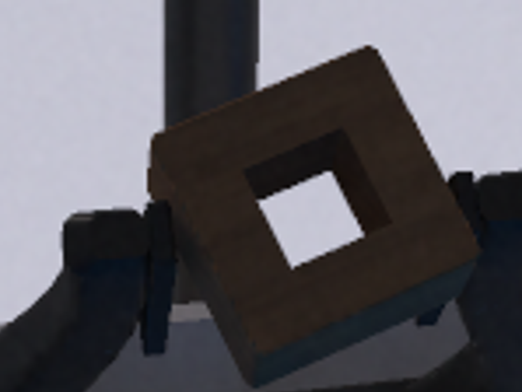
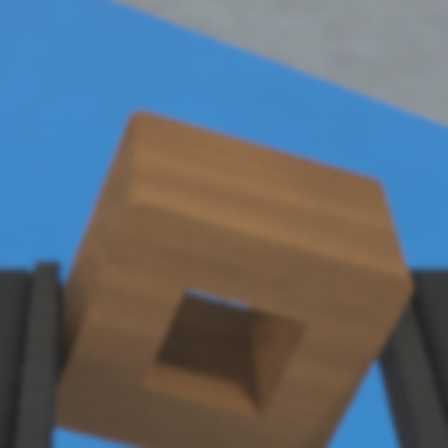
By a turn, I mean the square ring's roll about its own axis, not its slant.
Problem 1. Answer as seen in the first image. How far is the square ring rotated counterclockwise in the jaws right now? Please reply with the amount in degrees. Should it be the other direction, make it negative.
19
